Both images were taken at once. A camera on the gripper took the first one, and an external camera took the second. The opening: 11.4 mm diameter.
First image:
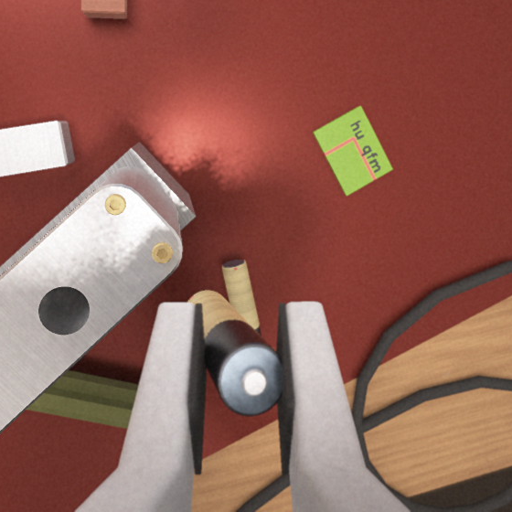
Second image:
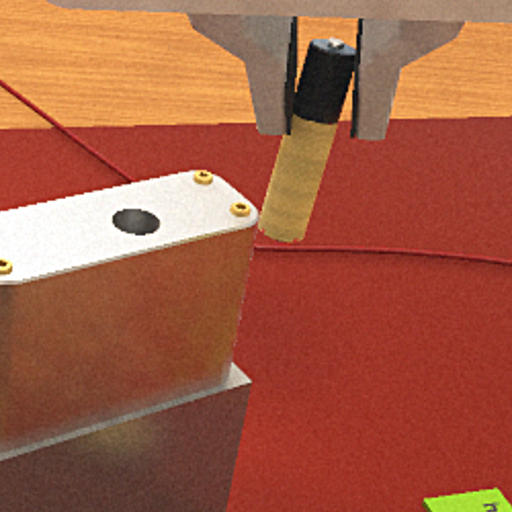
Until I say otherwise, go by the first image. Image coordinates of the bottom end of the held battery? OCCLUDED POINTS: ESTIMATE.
[206, 313]
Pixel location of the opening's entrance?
[64, 310]
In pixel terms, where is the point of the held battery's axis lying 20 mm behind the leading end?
[222, 336]
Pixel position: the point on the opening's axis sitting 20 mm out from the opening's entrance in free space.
[43, 348]
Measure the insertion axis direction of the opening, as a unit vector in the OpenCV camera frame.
[-0.13, -0.07, 0.99]
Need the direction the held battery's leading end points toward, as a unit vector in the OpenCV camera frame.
[-0.21, 0.07, 0.98]
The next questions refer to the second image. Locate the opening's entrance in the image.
[136, 221]
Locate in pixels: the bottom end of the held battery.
[280, 232]
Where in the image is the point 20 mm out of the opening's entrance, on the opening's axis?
[145, 145]
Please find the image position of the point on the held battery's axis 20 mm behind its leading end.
[304, 150]
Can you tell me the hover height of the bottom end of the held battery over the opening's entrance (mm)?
5 mm
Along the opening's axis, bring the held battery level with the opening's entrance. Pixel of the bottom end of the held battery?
[276, 250]
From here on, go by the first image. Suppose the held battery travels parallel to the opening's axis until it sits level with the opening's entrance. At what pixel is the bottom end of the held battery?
[204, 305]
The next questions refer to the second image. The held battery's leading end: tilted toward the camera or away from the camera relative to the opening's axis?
Toward
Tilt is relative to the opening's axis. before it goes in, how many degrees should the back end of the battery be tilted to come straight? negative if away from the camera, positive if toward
+8°
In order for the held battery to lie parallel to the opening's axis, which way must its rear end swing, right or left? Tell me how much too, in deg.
Left, 5°
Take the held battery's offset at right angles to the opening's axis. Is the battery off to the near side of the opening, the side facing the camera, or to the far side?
near
